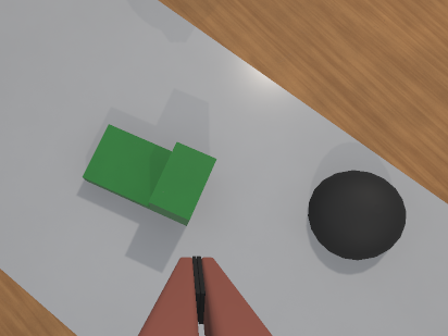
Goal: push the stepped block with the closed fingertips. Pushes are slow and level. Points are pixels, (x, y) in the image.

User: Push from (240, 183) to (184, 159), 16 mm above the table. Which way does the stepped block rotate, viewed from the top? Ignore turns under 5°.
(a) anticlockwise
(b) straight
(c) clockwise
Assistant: a
